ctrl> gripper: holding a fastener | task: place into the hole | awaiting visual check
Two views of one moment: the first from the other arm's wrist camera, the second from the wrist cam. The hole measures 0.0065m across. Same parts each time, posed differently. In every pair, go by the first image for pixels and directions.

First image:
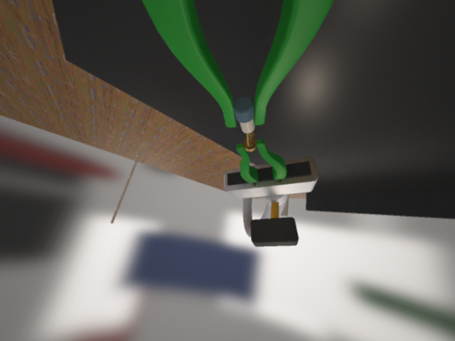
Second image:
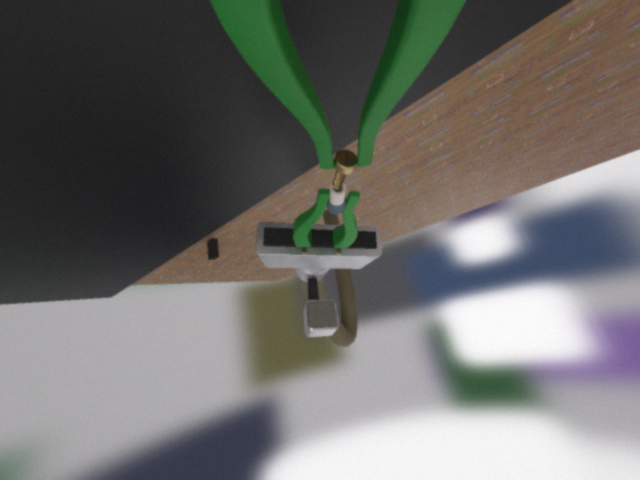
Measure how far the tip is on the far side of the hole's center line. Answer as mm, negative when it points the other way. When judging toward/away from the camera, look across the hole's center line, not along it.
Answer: -1
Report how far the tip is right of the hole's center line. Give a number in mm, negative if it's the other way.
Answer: 1
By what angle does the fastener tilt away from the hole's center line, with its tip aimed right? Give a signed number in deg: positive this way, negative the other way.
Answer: 8
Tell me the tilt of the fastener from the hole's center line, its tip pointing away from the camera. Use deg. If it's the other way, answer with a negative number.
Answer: -2
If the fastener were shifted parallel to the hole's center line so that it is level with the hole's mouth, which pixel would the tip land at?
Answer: [249, 128]
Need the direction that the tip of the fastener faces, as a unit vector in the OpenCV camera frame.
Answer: [-0.08, -0.33, -0.94]
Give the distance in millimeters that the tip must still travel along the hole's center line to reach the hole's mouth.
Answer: 5 mm

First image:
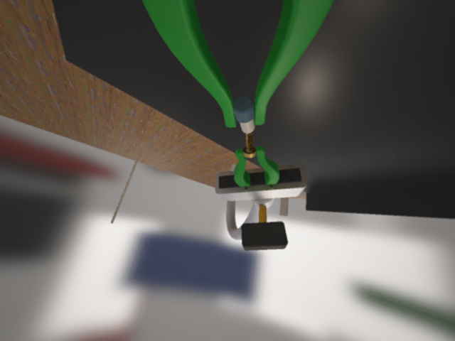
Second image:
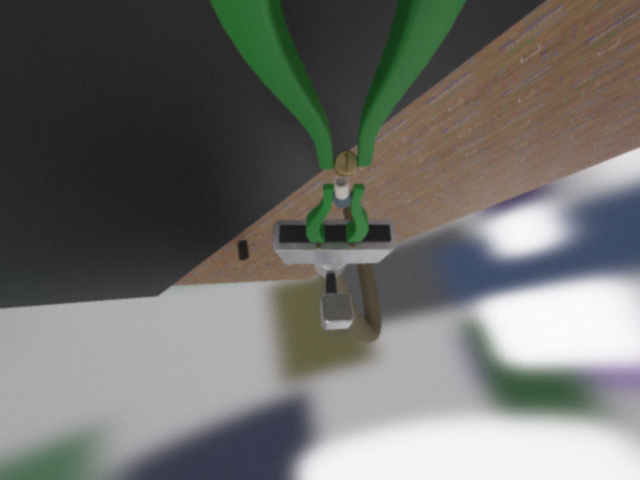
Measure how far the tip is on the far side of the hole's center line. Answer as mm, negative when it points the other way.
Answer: 1
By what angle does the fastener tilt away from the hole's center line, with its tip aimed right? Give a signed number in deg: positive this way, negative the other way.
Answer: 12
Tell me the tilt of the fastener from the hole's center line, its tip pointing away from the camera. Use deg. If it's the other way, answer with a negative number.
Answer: 23
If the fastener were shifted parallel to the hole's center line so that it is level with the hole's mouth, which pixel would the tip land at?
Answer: [248, 126]
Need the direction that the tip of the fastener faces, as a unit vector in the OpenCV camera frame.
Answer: [-0.07, -0.69, -0.72]
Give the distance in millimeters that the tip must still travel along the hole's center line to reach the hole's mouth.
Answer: 8 mm

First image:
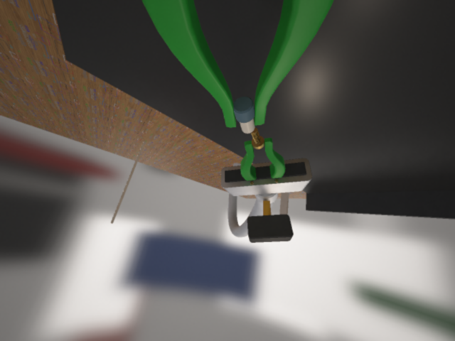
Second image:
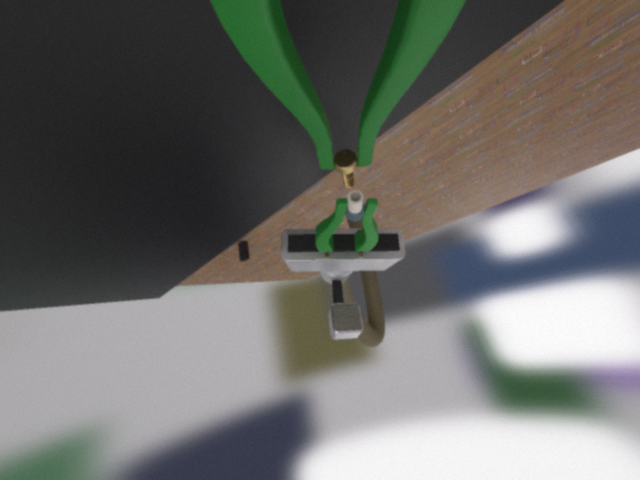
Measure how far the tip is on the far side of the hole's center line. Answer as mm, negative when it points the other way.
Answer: 3
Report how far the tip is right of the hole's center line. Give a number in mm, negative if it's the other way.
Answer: 4
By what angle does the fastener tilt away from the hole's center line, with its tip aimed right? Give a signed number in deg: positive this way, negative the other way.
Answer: -5
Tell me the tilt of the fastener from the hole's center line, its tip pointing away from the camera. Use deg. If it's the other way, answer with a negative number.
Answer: 1
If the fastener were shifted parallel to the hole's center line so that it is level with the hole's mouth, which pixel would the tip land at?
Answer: [252, 123]
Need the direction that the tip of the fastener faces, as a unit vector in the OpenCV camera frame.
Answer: [-0.31, -0.32, -0.89]
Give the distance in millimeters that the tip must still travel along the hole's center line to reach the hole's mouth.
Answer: 9 mm

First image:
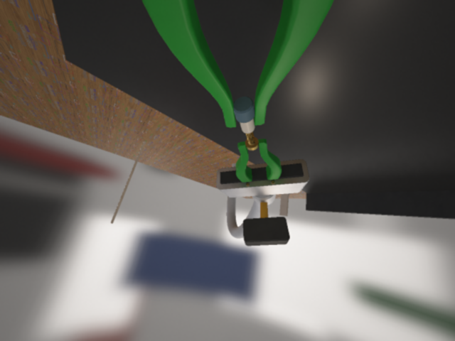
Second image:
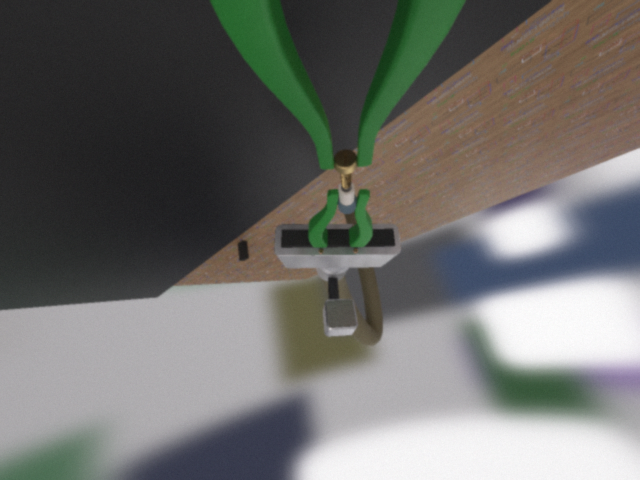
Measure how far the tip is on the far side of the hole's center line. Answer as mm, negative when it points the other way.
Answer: 0
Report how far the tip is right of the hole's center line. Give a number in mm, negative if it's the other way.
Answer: 0
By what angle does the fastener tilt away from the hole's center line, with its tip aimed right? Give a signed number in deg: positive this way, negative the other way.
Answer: 0
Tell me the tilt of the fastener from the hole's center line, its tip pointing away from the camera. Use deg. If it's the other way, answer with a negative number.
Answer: 0
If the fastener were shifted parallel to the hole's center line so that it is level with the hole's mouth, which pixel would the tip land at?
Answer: [248, 127]
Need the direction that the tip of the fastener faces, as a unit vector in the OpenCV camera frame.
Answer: [-0.23, -0.33, -0.92]
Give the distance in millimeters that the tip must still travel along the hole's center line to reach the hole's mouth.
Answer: 4 mm

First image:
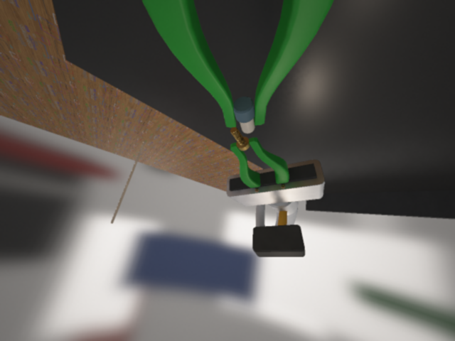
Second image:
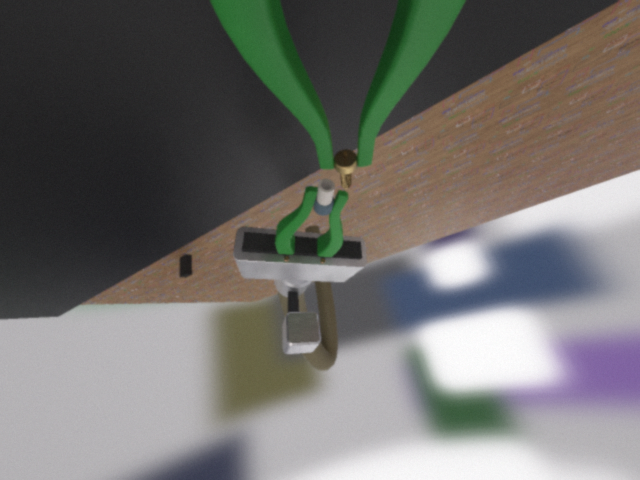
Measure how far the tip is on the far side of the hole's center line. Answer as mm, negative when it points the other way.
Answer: 3
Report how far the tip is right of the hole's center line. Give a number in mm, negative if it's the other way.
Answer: -11
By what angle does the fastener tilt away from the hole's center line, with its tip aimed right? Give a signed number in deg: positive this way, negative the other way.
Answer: -11
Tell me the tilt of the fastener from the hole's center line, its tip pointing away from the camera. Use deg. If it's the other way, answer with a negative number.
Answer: 8
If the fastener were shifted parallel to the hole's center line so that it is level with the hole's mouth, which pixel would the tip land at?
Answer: [233, 129]
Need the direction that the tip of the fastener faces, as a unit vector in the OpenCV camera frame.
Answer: [-0.43, -0.39, -0.81]
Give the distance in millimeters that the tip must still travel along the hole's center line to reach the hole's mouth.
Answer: 1 mm

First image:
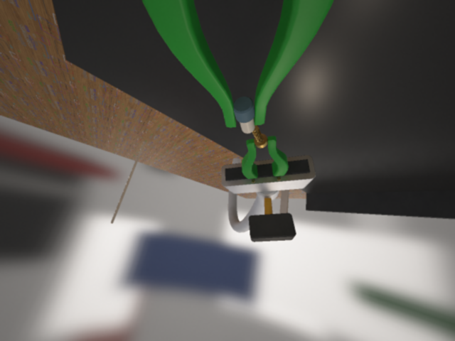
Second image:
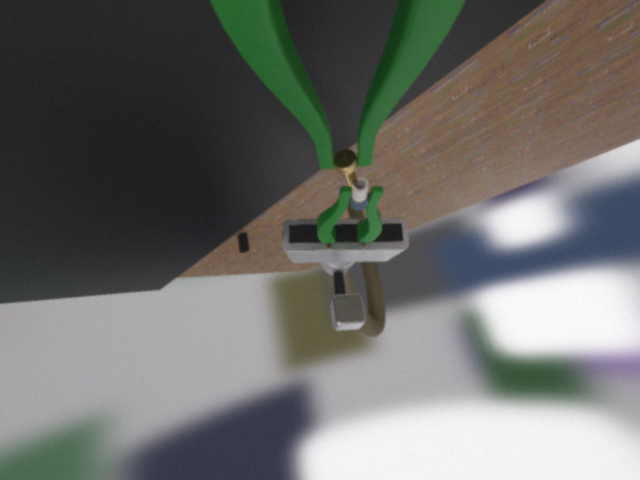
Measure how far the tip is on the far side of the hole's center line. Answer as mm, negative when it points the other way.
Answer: 0
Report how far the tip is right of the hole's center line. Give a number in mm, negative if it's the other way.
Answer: 4
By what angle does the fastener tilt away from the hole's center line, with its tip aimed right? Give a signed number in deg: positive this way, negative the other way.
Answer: -10
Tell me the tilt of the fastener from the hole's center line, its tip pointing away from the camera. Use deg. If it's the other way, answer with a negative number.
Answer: 2
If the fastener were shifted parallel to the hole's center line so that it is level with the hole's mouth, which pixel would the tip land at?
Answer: [254, 126]
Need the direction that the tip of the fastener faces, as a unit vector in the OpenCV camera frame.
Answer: [-0.40, -0.31, -0.86]
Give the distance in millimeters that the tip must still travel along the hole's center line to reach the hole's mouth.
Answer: 2 mm
